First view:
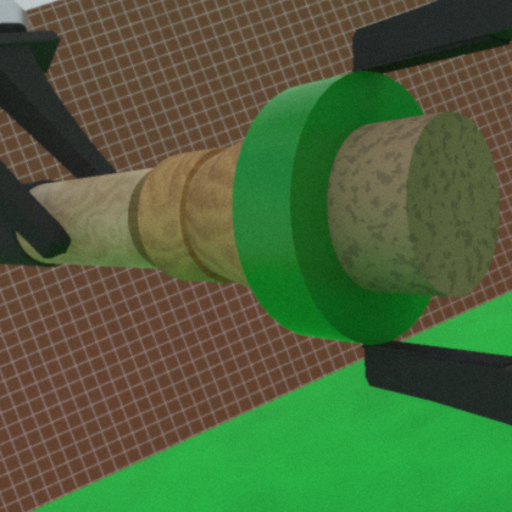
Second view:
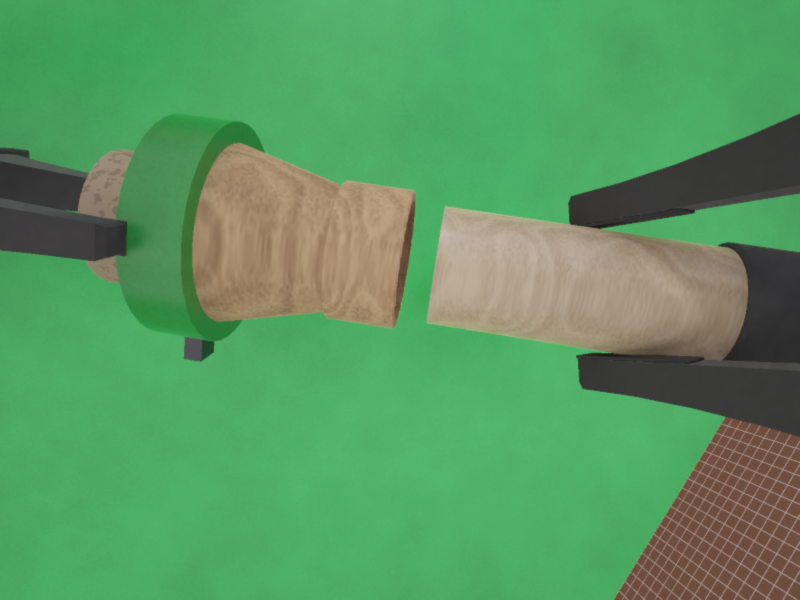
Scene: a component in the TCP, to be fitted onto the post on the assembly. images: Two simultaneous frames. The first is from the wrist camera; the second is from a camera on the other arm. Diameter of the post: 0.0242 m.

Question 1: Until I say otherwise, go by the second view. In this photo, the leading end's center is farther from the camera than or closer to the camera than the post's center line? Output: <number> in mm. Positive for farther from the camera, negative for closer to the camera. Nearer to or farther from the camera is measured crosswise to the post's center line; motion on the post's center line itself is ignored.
0.0
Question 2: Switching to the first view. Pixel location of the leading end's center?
(187, 217)
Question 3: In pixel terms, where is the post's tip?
(169, 217)
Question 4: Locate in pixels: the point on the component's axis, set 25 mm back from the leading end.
(272, 212)
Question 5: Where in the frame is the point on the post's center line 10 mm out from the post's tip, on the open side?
(198, 216)
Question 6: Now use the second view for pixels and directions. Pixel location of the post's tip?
(435, 265)
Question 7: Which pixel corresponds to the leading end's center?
(405, 260)
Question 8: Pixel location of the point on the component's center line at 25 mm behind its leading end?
(287, 242)
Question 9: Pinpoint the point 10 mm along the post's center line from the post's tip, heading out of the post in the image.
(387, 257)
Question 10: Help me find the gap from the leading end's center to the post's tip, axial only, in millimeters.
6.4
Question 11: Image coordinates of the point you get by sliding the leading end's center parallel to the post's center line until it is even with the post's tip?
(435, 265)
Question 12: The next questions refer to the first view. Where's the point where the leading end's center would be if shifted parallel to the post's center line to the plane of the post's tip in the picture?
(169, 217)
